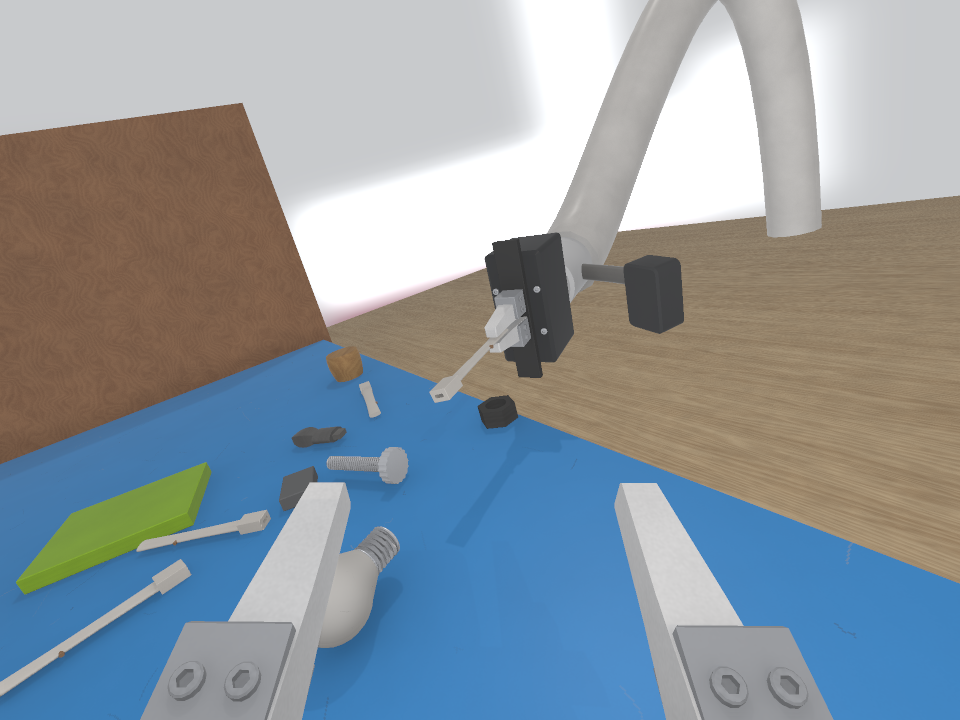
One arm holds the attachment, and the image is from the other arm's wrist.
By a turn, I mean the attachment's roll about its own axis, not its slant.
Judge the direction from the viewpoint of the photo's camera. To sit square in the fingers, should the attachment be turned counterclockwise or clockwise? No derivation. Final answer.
clockwise
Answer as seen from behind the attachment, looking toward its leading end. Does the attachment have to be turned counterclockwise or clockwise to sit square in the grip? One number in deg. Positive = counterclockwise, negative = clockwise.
14
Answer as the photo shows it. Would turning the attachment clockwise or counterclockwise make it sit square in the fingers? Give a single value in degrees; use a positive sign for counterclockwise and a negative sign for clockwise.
-14
